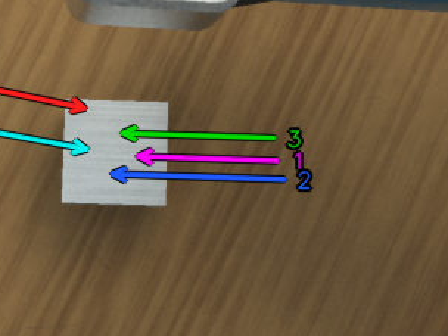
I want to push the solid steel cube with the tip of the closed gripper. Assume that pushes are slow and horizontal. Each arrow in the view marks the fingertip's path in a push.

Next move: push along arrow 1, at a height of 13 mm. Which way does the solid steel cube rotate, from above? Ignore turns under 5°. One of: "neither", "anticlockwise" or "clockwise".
neither
